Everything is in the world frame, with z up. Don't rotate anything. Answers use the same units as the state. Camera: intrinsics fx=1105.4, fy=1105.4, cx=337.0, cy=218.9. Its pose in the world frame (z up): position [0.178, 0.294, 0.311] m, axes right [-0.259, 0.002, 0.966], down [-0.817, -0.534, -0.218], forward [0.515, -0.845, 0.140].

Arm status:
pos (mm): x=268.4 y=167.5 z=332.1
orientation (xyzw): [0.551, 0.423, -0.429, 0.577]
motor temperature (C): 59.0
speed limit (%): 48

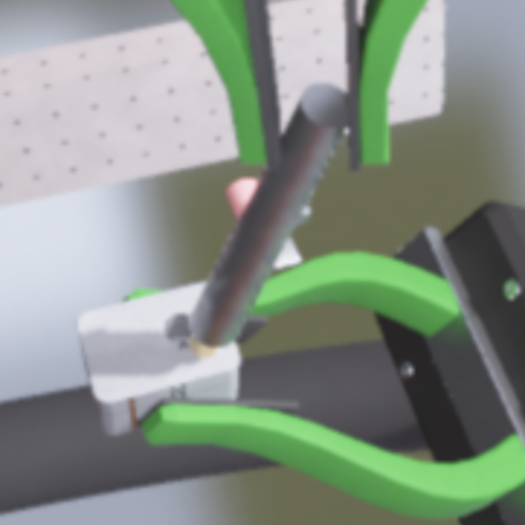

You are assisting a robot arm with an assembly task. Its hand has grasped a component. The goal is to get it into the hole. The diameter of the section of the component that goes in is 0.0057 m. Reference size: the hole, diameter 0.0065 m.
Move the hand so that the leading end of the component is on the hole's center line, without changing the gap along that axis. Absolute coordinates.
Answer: x=275.2 y=167.9 z=328.6
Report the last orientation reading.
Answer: [0.551, 0.423, -0.429, 0.577]
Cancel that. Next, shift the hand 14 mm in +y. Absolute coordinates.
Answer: x=268.4 y=181.5 z=332.1
